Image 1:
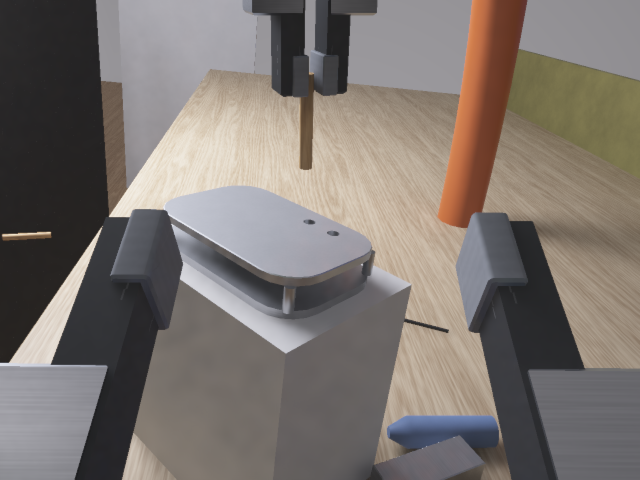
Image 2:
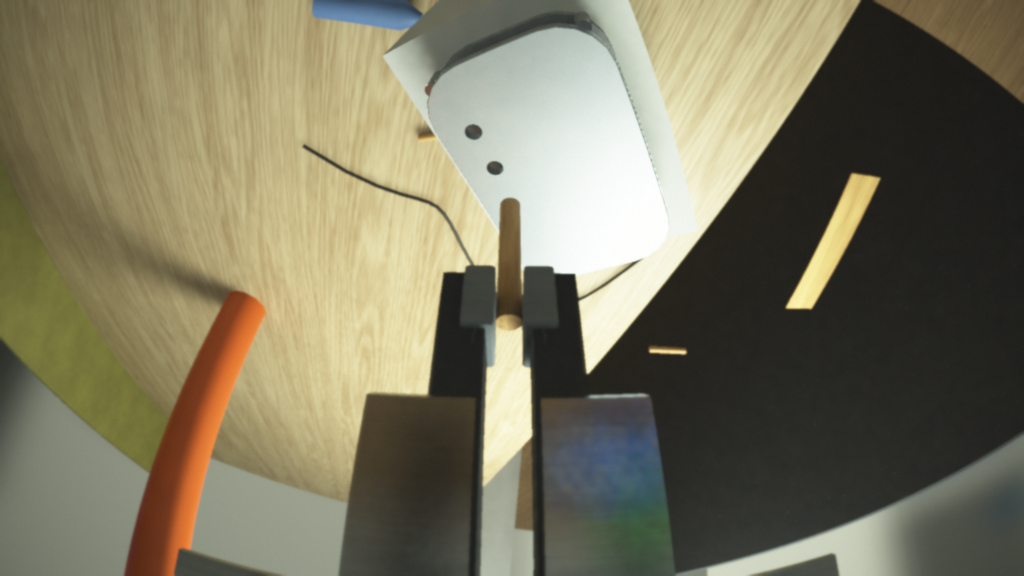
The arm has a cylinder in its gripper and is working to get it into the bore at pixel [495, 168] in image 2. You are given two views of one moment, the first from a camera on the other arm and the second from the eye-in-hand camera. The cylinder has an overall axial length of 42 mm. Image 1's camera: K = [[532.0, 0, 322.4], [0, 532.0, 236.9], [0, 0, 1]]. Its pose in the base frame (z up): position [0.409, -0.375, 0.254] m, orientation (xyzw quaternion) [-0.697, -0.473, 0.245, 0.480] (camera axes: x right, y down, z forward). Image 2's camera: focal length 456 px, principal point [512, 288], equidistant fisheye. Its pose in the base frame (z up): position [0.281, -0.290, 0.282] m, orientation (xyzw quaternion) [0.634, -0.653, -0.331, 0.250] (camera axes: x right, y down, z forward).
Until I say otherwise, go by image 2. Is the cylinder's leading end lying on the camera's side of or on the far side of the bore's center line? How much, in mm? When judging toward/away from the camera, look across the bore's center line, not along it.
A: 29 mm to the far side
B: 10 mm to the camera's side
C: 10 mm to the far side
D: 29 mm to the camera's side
B
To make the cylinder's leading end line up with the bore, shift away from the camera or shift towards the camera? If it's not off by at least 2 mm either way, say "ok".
Away
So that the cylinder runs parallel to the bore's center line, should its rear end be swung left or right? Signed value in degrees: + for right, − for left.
-5.1
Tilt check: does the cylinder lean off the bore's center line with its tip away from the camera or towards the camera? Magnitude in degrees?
1.0° away
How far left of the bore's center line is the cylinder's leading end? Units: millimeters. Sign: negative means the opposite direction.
-7
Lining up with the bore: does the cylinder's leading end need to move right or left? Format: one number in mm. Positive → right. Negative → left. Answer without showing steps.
-7
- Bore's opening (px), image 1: [309, 221]
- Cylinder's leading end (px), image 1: [305, 167]
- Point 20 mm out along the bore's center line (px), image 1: [313, 183]
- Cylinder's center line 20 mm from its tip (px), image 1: [306, 124]
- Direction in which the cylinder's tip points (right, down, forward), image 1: [-0.03, 0.89, 0.45]
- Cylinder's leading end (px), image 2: [510, 205]
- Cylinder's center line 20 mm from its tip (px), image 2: [509, 254]
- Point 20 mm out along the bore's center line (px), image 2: [487, 203]
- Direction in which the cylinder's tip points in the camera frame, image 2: [0.00, -0.75, 0.66]
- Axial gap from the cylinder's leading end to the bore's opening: 31 mm
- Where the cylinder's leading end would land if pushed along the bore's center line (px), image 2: [519, 149]
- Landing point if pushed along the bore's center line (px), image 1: [299, 229]
